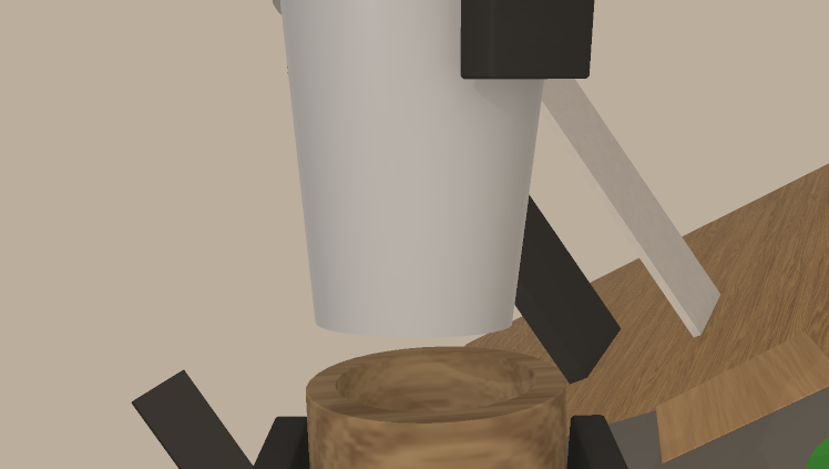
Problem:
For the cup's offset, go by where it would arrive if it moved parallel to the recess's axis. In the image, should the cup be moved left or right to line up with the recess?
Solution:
Right
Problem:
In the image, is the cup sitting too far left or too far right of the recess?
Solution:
Left
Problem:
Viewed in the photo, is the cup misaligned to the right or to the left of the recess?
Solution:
Left
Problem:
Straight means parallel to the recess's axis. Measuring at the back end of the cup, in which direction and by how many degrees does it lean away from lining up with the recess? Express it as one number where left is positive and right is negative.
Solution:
-3°
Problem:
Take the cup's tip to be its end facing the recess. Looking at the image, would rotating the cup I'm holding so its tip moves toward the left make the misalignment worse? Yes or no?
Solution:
Yes
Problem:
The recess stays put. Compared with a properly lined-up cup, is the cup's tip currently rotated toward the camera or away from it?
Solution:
The tip is rotated 3° toward the camera.
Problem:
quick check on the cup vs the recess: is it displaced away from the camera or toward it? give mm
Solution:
toward the camera, 7.4 mm
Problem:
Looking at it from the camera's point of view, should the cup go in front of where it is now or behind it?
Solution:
behind
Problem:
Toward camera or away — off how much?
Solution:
7.4 mm toward the camera.
